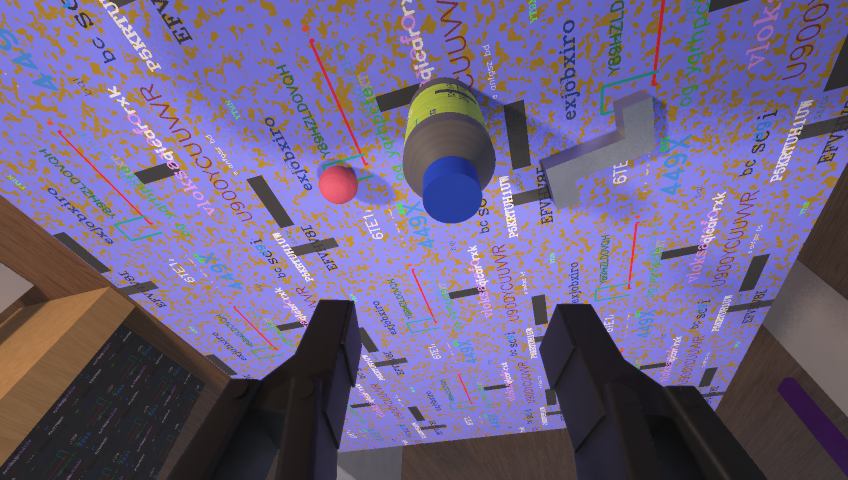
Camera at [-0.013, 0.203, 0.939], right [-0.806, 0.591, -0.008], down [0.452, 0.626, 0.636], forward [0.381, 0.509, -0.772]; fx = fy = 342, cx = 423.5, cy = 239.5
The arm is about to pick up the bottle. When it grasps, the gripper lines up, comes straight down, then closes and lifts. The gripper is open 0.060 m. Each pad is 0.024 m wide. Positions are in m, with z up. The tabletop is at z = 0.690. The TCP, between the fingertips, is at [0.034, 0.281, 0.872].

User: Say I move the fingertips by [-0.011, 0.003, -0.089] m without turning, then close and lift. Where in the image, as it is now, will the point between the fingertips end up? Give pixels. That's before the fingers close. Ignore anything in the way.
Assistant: [464, 177]

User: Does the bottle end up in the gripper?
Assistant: Yes.
